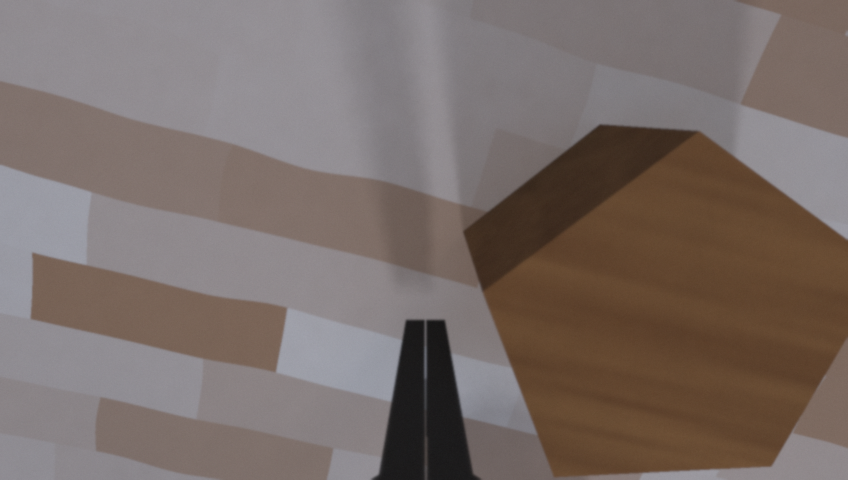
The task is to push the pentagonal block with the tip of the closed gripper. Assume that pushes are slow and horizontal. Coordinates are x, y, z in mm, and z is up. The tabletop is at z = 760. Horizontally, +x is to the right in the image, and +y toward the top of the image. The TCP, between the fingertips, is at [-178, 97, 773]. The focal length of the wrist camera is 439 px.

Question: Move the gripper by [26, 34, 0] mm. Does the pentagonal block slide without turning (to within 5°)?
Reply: No

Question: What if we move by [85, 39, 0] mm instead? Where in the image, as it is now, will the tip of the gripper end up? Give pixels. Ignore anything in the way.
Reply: [763, 219]

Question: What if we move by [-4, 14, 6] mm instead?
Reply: [409, 321]

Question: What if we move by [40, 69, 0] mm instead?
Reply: [596, 94]

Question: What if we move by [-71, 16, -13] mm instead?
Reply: [183, 286]

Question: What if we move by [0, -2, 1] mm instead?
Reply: [425, 364]
